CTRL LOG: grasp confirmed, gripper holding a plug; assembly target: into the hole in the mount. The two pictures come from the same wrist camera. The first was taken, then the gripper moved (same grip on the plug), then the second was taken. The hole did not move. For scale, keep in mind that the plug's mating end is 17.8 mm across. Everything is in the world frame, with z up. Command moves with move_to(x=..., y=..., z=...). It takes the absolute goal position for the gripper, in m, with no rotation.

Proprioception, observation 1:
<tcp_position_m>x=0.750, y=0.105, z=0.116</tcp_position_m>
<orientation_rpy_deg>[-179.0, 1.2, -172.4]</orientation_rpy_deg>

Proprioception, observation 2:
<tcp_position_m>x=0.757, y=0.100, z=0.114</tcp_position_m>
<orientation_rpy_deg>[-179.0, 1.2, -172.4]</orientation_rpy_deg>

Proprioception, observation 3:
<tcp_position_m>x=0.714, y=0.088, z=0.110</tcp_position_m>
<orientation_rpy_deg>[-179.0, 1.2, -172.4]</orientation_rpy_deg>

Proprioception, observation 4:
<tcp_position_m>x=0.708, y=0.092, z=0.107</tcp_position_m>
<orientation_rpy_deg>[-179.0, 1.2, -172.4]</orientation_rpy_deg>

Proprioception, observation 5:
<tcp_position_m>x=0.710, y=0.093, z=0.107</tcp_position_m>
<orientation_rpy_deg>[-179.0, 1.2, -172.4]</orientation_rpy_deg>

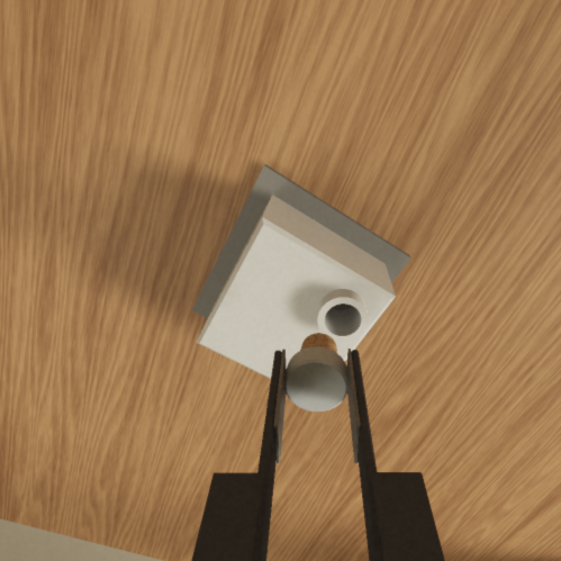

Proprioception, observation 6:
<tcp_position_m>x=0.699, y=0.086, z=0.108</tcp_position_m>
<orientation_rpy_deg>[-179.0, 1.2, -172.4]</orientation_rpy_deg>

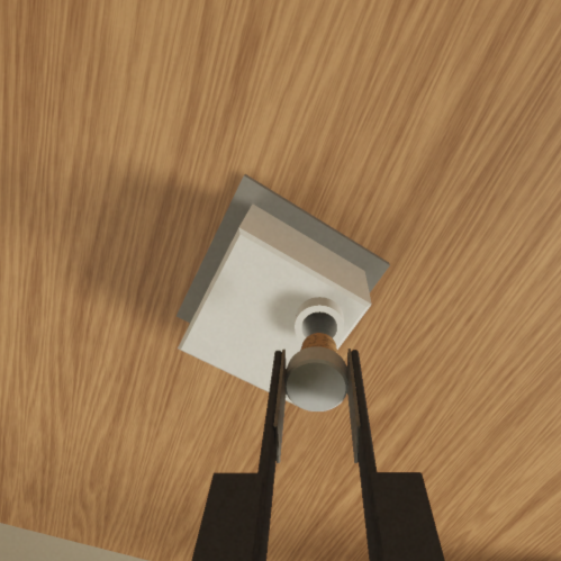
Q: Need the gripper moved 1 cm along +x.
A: move_to(x=0.709, y=0.086, z=0.108)
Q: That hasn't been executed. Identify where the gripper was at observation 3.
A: x=0.714, y=0.088, z=0.110
